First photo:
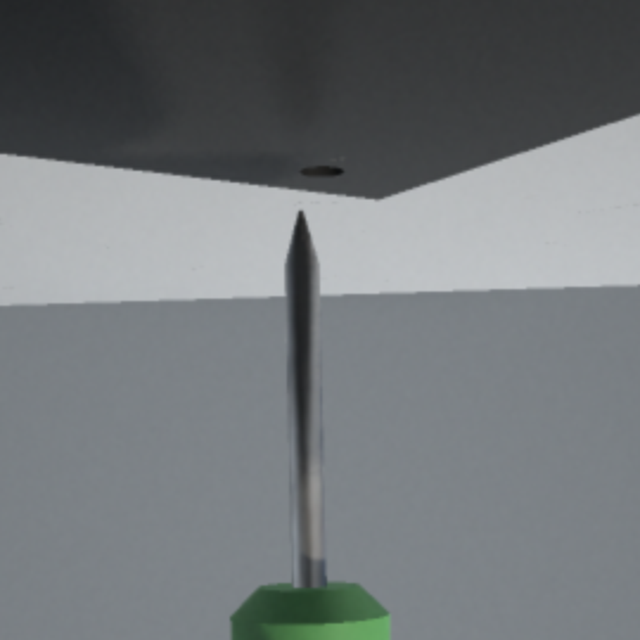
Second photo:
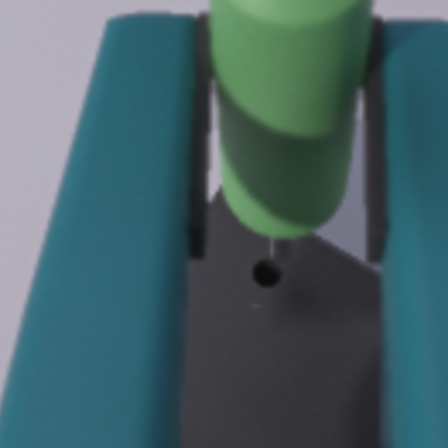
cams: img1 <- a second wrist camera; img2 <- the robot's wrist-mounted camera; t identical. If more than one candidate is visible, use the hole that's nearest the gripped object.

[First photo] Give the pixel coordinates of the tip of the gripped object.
(300, 211)
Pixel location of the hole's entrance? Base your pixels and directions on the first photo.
(321, 171)
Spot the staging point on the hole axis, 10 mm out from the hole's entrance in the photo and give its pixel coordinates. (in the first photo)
(322, 322)
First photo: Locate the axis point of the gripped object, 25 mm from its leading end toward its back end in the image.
(309, 571)
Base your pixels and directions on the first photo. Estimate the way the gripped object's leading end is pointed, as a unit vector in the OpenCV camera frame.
[-0.02, -1.00, -0.05]
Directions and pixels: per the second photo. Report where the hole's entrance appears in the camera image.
(266, 273)
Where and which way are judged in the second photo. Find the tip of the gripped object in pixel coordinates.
(281, 259)
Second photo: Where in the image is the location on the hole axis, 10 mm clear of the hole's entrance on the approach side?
(268, 235)
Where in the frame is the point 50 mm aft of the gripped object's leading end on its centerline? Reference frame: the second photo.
(288, 84)
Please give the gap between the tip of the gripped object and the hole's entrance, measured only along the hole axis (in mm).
2 mm
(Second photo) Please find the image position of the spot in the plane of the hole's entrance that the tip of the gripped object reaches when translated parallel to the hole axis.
(281, 268)
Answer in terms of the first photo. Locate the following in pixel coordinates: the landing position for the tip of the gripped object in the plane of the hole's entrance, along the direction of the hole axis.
(300, 173)
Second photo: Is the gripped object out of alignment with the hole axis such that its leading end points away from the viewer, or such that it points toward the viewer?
away
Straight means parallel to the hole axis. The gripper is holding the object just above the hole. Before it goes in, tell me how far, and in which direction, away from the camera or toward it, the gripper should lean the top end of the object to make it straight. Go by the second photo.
6 degrees, away from the camera
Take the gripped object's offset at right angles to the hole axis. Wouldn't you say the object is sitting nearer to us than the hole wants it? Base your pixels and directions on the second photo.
No
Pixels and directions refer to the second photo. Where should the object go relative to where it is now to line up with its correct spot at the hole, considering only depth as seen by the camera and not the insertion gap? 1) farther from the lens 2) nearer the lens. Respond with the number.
2
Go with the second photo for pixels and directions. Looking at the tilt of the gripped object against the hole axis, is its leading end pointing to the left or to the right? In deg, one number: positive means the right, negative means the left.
1
